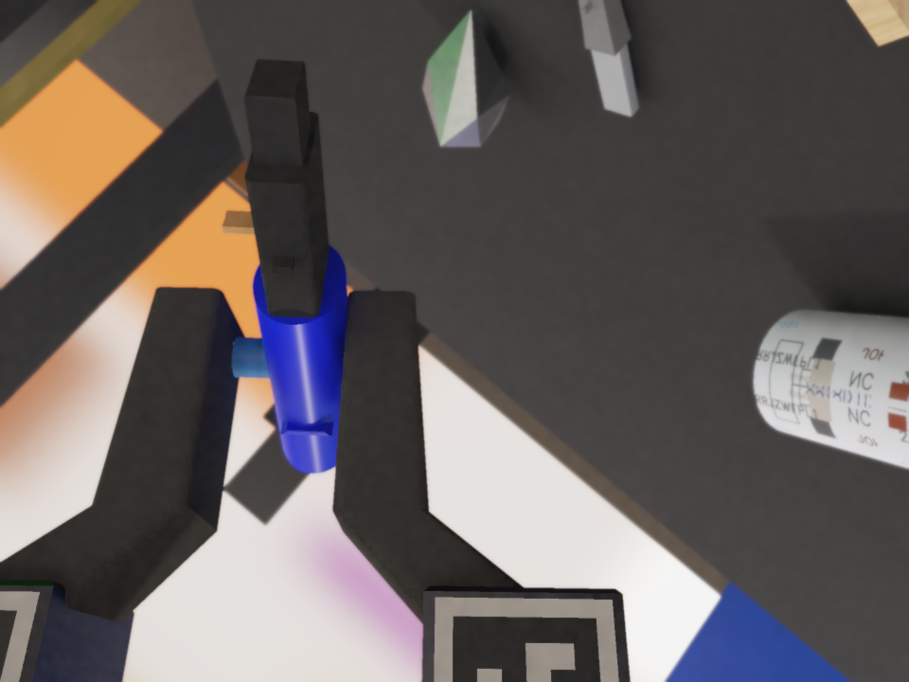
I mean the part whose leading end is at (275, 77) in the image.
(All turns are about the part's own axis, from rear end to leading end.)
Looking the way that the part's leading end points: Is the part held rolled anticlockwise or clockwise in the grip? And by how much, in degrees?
0°

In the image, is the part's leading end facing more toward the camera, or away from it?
Toward
